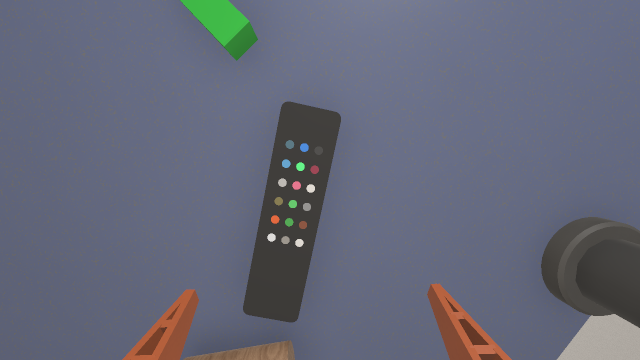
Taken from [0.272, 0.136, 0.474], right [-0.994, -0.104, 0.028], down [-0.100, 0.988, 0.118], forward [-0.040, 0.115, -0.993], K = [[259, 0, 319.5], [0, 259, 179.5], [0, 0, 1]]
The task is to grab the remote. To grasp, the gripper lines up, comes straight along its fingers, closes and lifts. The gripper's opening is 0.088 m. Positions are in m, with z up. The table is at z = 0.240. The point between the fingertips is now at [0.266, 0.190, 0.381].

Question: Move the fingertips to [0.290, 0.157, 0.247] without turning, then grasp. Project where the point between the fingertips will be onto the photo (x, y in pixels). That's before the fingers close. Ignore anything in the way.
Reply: [290, 170]

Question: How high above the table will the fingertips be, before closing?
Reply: 0.007 m

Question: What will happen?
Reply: It's held firmly, and lifts cleanly.

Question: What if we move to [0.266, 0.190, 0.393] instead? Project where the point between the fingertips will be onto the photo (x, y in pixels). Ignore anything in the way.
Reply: [314, 311]
